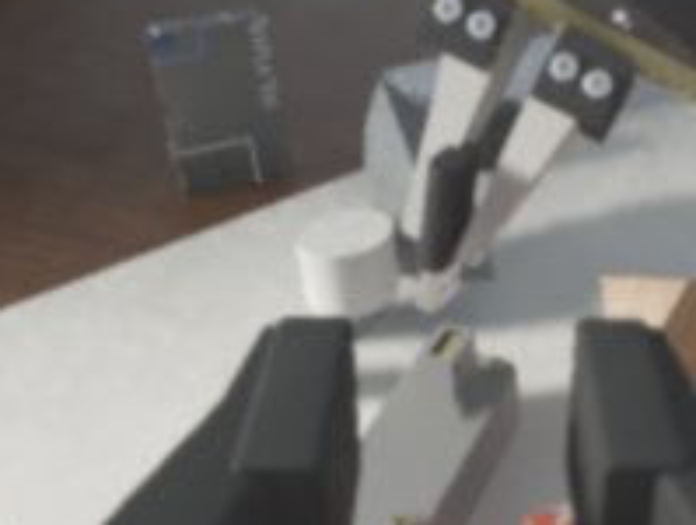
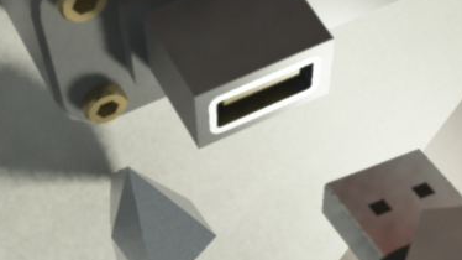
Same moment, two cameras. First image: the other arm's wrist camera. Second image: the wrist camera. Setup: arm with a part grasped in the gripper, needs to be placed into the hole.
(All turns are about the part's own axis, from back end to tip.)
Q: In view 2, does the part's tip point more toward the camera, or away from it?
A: Away

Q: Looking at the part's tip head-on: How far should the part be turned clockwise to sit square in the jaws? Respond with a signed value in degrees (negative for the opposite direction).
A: 5.9
